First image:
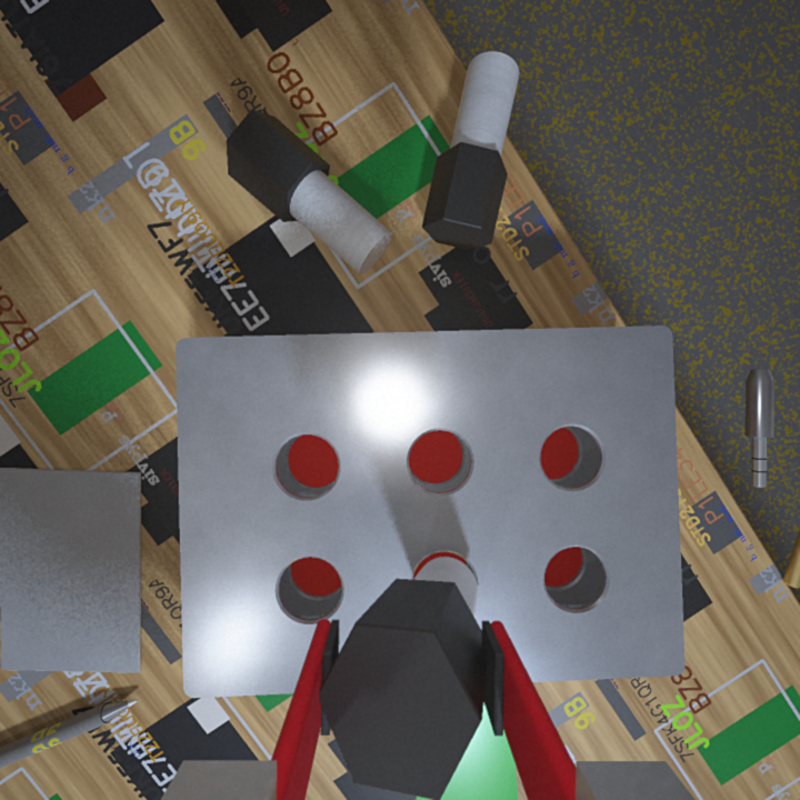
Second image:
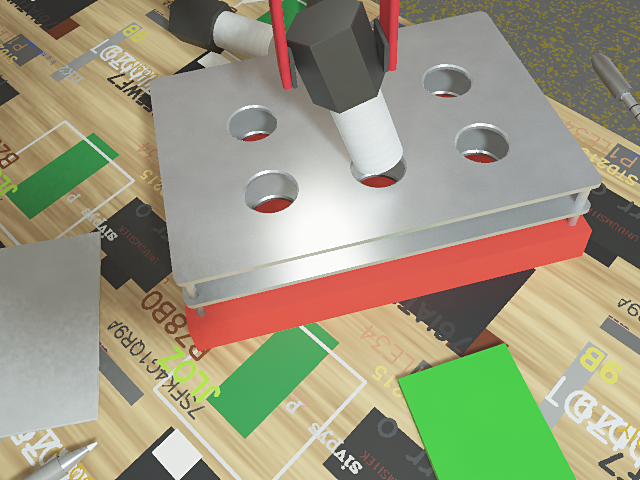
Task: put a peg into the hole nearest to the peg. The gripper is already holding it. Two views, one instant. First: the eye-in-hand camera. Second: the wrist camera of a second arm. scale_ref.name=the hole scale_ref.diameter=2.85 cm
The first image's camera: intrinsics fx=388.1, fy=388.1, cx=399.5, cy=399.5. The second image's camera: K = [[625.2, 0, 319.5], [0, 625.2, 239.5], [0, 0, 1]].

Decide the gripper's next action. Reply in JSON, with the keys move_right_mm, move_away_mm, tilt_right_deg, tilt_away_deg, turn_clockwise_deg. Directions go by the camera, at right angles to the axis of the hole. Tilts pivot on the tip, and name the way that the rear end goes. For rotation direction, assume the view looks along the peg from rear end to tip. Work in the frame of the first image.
{"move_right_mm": -0.5, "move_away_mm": 0.9, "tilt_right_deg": 13, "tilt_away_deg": 13, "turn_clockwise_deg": 0}
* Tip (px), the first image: (446, 589)
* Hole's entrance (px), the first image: (444, 584)
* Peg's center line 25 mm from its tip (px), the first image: (437, 610)
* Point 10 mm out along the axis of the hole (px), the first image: (447, 595)
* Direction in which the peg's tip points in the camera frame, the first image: [0.25, 0.15, 0.95]
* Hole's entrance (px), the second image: (378, 166)
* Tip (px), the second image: (378, 156)
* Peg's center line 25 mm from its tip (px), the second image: (363, 121)
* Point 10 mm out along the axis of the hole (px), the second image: (378, 153)
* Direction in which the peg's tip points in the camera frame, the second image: [0.36, 0.62, 0.70]
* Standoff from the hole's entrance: 6.9 mm
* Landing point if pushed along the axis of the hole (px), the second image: (378, 165)
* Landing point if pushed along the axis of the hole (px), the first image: (444, 582)
